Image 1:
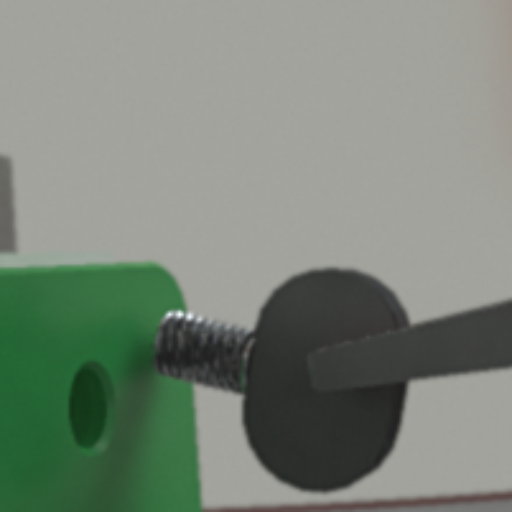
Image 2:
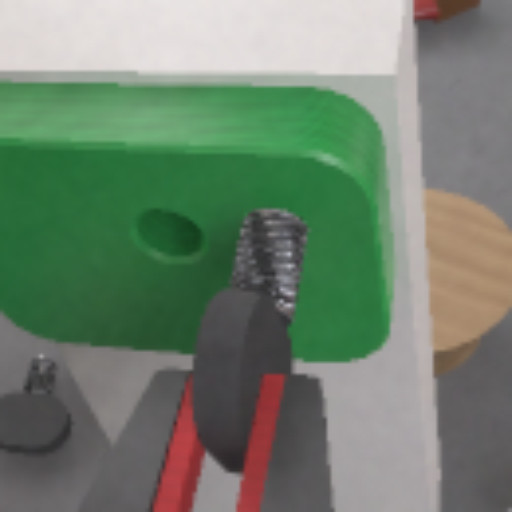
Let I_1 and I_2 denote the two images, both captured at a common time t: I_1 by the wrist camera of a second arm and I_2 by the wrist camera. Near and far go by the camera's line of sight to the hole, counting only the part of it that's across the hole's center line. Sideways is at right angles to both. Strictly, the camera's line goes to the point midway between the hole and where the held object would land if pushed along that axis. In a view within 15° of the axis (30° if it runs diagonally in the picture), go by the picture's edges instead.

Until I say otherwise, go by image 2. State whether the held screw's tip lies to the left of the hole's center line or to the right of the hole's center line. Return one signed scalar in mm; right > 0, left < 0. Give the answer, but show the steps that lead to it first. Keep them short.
Leading end at (276, 223), hole at (168, 238)
Gap along the axis ≈ 1.9 mm
Pushed straight in, it lands at (278, 211)
Its miss has a component of 99.3 px right
Scale that way ≈ 8.18 px/mm
Offset = 99.3 / 8.18 = 12.1 mm
=> 12.1

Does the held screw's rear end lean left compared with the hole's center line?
no

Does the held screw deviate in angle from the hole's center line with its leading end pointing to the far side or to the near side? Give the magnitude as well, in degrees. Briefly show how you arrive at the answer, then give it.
Leading end at (276, 223)
20 mm back along its center line: (247, 383)
If it were straight, that would be at (246, 363)
The difference has a component of 23.5 px to the far side
At about 4.96 px/mm, that's 23.5 / 4.96 = 4.7 mm
Its rear end leans asin(4.7 / 20) = 14° that way, so its leading end points to the near side
=> 14° to the near side

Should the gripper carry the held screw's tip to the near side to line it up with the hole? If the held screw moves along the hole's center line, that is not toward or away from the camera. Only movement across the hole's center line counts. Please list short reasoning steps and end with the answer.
Image 2: leading end at (276, 223), hole at (168, 238)
Image 1: leading end at (166, 343), hole at (93, 408)
Let g be the gap along the axis, d the offset away from image 2's camera, and s the offset to the right in image 2
s ≈ 12.1 mm
In image 2 it looks -5.7 mm out along the axis: 0.78 g + 0.62 d - 0.04 s = -5.7
In image 1 it looks -7.6 mm across the axis (down is positive): 0.97 d + 0.23 s = -7.6
Solving: g = 1.8 mm, d = -10.7 mm
=> no
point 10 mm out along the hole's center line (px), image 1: (177, 407)
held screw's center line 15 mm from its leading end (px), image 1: (282, 370)
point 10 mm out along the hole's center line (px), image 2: (149, 299)
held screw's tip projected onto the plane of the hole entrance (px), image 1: (152, 343)
